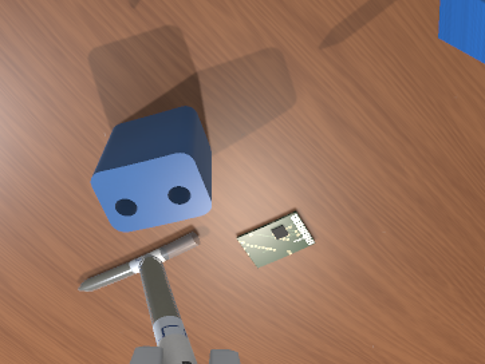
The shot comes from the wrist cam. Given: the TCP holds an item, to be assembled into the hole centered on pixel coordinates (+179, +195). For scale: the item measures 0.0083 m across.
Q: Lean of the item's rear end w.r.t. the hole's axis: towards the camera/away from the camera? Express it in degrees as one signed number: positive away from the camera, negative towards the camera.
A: -11
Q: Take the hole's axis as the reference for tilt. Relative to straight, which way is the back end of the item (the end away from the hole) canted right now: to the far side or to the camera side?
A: Camera side
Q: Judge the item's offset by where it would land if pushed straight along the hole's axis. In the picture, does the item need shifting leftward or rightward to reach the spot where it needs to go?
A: It needs shifting rightward.
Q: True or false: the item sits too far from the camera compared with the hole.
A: True
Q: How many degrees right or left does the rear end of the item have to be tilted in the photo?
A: 12° left.
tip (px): (148, 255)
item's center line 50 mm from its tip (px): (172, 341)
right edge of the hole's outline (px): (190, 196)
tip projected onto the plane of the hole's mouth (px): (158, 200)
